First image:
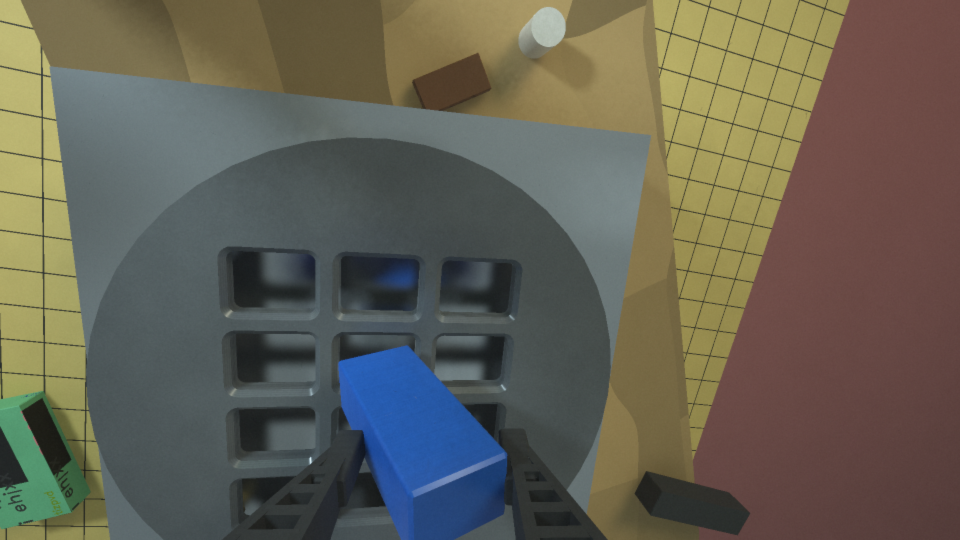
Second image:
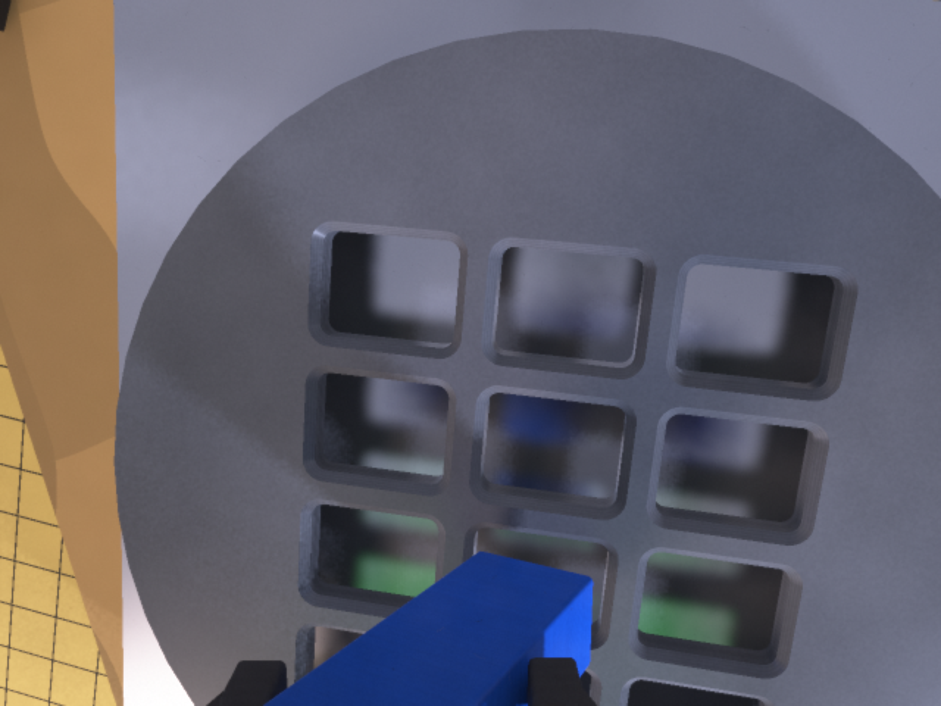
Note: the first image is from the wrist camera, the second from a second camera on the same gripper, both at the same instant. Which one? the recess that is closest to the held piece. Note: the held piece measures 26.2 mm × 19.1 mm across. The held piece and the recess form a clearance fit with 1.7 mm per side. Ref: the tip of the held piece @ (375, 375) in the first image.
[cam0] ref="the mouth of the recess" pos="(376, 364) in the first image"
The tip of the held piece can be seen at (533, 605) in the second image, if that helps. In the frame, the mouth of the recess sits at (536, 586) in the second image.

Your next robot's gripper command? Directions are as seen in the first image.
Swing the held piece's tail end 20 deg to the left, pivoting on its tip. Turn it 5 deg clockwise, as seen from its tail end. Then slide it straight in.

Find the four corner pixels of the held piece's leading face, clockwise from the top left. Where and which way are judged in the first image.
(340, 362), (405, 346), (407, 386), (343, 405)

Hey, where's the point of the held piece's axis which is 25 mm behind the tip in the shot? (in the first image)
(399, 411)

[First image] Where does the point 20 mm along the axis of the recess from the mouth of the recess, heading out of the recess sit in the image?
(373, 391)

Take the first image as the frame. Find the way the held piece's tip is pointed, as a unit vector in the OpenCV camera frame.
[-0.50, -0.24, 0.83]

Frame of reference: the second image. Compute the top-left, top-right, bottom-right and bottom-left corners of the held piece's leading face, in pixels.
(482, 553), (590, 578), (587, 659), (481, 629)

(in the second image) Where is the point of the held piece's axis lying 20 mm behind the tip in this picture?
(488, 649)

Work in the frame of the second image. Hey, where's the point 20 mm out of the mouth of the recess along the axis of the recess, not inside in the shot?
(528, 636)

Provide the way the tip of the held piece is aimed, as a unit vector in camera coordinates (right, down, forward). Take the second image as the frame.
[0.48, -0.12, 0.87]

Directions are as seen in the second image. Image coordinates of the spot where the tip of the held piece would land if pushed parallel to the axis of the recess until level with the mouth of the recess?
(536, 585)

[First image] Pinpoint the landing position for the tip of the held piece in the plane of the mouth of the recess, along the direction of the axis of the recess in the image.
(376, 364)
